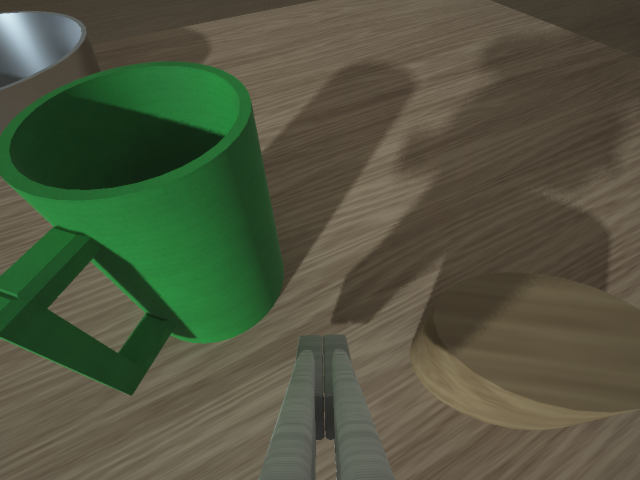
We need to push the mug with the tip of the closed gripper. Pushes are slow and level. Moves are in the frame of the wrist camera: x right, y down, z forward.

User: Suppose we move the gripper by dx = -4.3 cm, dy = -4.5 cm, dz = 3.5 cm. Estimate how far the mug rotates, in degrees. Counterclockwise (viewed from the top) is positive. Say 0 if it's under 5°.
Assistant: 43
